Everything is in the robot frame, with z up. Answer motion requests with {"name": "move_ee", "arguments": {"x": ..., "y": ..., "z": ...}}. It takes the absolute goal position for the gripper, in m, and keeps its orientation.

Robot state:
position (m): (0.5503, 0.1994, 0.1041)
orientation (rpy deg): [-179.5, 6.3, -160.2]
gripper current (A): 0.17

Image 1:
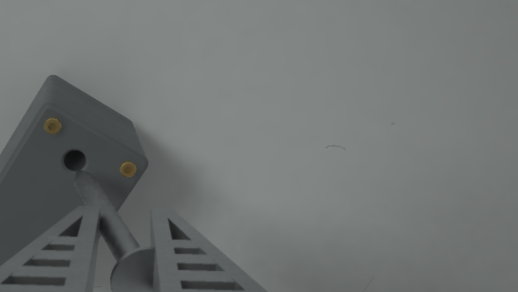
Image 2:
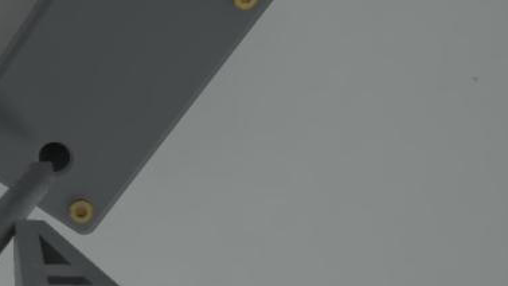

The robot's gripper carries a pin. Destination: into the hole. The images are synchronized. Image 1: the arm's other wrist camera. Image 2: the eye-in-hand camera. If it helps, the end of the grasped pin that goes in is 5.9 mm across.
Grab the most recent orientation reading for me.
[-179.5, 6.3, -160.2]
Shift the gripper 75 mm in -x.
{"name": "move_ee", "arguments": {"x": 0.4753, "y": 0.1994, "z": 0.1041}}
